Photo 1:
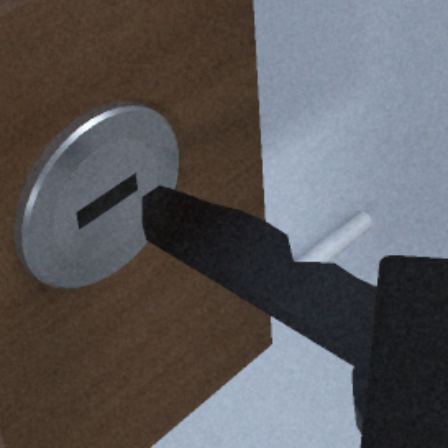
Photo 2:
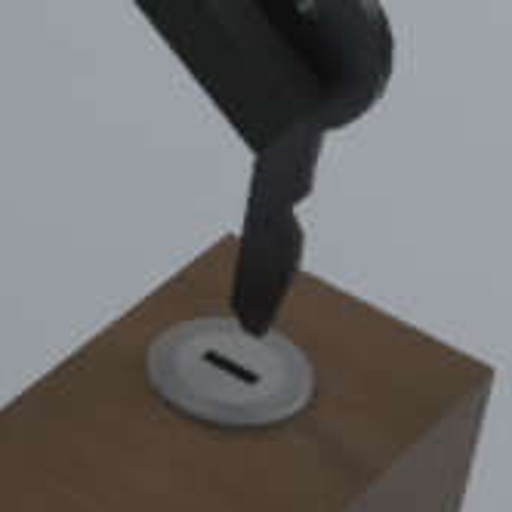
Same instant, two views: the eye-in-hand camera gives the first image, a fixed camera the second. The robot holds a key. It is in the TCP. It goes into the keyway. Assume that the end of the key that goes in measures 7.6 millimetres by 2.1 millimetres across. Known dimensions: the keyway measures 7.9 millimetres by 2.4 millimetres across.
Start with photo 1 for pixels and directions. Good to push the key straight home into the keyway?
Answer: No. Swing the key's rear end 5° to the far side, pivoting on its leading end. Shift the key 2.5 mm toward the bottom of the picture and 1.0 mm to the far side. Then slide it straight in.
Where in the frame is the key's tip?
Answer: [153, 199]
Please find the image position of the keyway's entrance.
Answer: [107, 200]
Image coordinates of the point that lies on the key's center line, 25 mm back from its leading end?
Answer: [340, 308]
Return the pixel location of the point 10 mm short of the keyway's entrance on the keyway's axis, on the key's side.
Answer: [179, 245]
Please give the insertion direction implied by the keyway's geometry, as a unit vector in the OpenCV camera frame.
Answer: [-0.82, -0.46, 0.35]
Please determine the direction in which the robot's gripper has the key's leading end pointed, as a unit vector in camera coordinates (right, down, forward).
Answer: [-0.80, -0.42, 0.43]
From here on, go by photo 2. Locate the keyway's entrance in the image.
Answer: [230, 367]
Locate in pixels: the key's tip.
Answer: [256, 332]
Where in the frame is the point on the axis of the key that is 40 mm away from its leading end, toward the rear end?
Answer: [307, 47]
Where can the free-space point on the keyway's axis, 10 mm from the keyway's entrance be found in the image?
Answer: [241, 304]
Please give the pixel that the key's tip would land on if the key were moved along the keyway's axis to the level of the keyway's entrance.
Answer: [250, 364]
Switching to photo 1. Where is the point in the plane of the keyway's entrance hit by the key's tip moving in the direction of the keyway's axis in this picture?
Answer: [115, 176]
